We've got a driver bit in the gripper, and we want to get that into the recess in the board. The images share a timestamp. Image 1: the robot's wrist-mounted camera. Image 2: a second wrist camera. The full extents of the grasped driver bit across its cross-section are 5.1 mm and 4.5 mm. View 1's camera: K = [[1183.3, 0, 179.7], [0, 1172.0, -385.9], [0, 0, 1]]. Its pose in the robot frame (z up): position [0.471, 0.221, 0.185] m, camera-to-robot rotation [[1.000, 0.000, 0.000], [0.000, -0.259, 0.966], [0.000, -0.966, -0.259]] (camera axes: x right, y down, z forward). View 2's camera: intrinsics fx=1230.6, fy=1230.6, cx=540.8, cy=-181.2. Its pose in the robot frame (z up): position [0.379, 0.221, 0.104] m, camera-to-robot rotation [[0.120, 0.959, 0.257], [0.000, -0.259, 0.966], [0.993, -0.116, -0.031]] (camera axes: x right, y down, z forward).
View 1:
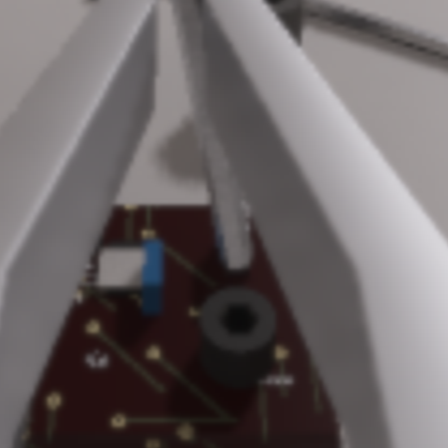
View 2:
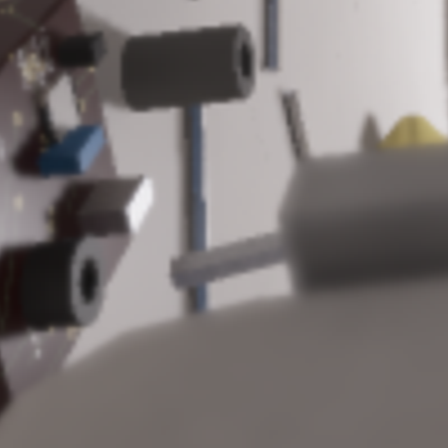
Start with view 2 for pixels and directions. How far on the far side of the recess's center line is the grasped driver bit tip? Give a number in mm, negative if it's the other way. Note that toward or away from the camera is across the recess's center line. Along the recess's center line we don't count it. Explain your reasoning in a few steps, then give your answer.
View 2: tip at (175, 274), recess at (89, 280)
View 1: tip at (237, 258), recess at (238, 318)
Let g be the gap along the axis, d the offset away from view 2's camera, and s the offset downward in view 2
s ≈ 0.4 mm
In view 2 it looks 11.5 mm out along the axis: 0.92 g + 0.39 d = 11.5
In view 1 it looks -0.3 mm across the axis (right is positive): 0.5 d + 0.87 s = -0.3
Solving: g = 13.0 mm, d = -1.3 mm
Final answer: -1.3
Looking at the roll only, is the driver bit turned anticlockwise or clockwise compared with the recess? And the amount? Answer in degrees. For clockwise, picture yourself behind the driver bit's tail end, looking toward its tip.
Hard to tell from this view: somewhere between 32° clockwise and 5° anticlockwise. A closer look or another angle would help.
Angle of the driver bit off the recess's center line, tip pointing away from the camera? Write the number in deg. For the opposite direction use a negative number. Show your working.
If it were straight, the driver bit would be seen about 71° from end-on
It's seen about 65° from end-on
Its tail end leans 71 - 65 = 6° nearer to the camera, so its tip points further from the camera
Final answer: +6
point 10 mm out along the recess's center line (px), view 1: (239, 267)
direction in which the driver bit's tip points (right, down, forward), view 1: [0.16, 0.95, 0.26]
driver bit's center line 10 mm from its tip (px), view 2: (241, 256)
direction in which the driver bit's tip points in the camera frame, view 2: [-0.96, 0.27, 0.08]
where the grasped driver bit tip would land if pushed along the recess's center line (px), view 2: (85, 283)
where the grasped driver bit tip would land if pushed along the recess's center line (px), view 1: (236, 325)
